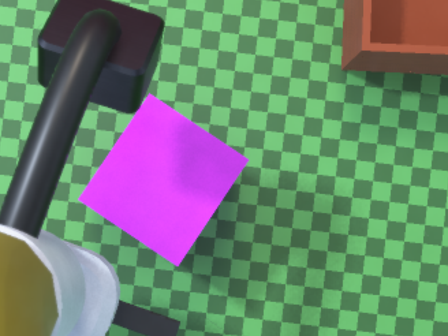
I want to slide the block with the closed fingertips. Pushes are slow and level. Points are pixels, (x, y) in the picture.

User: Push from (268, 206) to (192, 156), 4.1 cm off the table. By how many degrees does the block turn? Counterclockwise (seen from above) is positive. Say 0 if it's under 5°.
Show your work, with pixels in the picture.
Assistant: In the picture, it goes mostly left.
The center of mass is at (164, 184).
The push's line passes above the center of mass.
Pushing left, above the center of mass, turns it counterclockwise.
Answer: 41
